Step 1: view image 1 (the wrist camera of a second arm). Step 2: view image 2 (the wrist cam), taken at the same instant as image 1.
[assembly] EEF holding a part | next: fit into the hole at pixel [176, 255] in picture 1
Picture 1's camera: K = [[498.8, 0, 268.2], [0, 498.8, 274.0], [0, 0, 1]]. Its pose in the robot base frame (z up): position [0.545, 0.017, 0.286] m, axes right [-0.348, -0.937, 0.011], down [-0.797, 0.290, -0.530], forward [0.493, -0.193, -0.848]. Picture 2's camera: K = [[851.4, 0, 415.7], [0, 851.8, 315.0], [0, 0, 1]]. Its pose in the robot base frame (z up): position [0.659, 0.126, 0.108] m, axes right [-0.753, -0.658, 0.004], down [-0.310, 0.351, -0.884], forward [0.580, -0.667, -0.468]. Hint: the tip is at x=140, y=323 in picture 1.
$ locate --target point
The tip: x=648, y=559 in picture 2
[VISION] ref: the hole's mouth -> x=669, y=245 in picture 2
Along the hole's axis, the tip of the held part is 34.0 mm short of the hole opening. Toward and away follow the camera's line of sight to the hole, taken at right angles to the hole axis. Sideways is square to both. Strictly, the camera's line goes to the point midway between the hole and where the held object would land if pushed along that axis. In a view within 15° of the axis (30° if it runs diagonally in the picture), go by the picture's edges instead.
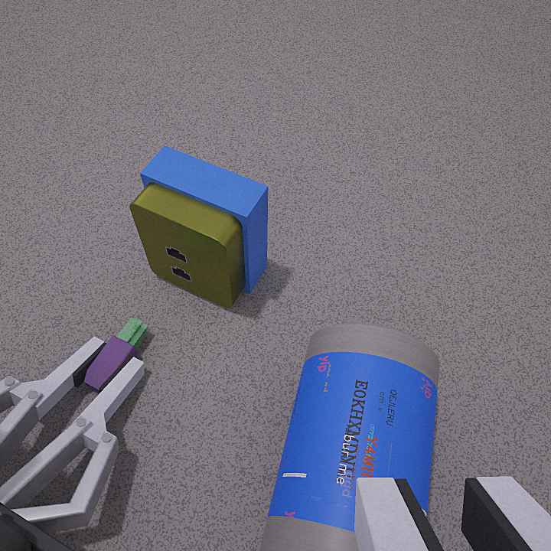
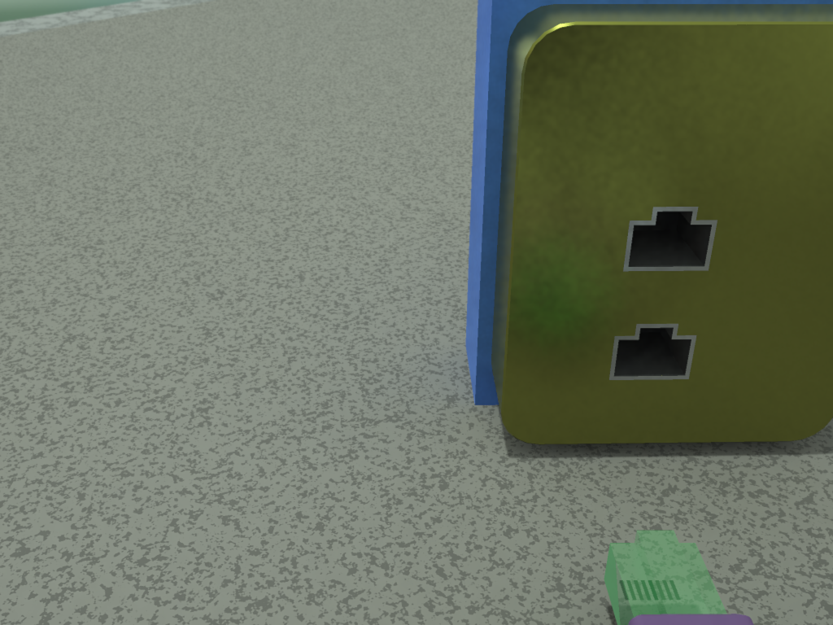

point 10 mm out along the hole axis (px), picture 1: x=166, y=268
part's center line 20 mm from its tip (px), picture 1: x=120, y=351
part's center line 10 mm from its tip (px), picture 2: x=669, y=617
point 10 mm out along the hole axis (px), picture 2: x=689, y=273
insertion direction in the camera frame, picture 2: [-0.03, -0.47, 0.88]
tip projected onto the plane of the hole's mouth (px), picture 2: x=596, y=417
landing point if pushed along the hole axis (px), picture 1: x=172, y=279
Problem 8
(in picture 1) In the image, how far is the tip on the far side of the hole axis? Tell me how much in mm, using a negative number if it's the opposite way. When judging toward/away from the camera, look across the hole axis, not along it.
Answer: 32.2
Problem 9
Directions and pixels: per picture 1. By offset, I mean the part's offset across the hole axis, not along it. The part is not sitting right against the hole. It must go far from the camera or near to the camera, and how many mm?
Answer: Near to the camera, by 32.2 mm.
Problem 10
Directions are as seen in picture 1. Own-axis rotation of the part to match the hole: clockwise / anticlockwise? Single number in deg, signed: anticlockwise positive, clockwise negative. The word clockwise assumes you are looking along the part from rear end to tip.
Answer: 1
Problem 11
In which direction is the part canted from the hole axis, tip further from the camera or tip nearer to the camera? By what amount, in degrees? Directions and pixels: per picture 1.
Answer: 0°
